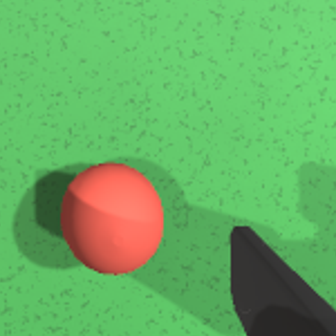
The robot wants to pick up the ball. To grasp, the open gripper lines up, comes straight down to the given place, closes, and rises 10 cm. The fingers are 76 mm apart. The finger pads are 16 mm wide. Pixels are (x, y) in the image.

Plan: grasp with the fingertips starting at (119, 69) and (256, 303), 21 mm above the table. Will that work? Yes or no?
No
